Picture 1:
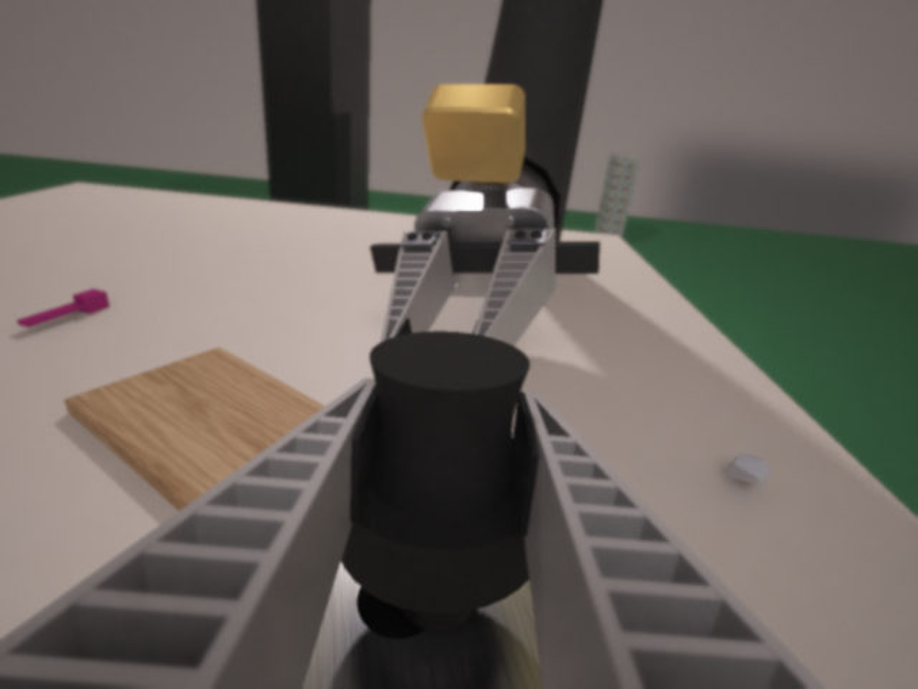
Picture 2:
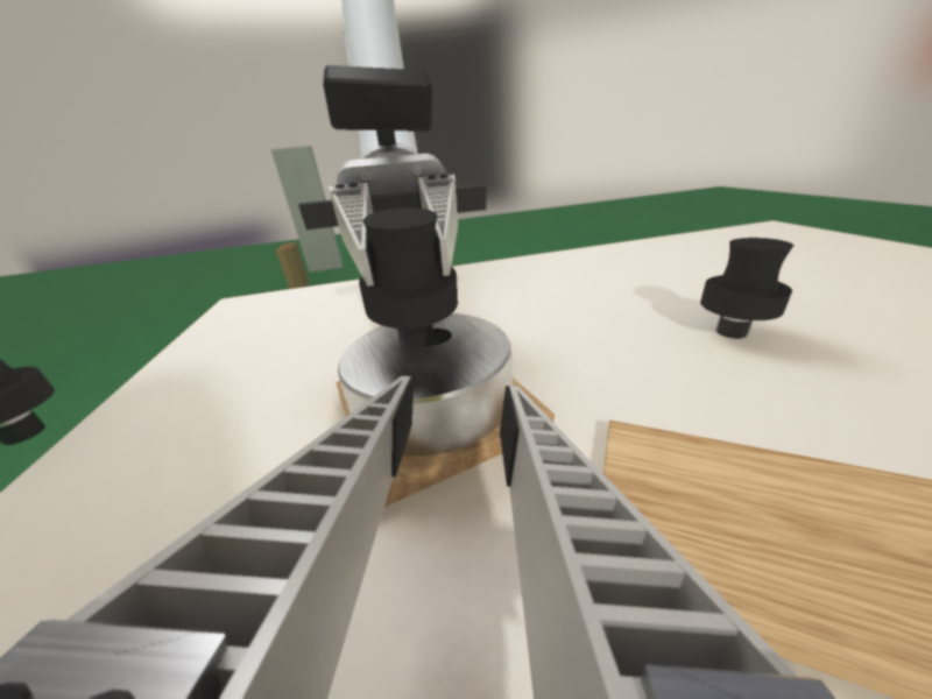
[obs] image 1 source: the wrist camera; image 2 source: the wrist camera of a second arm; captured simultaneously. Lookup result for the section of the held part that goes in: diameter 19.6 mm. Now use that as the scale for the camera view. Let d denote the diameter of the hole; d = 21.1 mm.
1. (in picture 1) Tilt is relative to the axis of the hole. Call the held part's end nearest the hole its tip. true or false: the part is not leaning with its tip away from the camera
true
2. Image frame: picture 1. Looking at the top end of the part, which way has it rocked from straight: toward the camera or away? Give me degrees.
Away from the camera, 6.5°
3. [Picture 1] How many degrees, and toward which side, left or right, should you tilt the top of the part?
1.9 degrees, right
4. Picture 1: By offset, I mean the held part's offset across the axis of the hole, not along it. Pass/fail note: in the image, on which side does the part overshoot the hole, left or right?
Right
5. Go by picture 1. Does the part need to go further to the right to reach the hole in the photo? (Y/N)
N
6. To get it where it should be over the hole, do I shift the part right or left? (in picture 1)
left
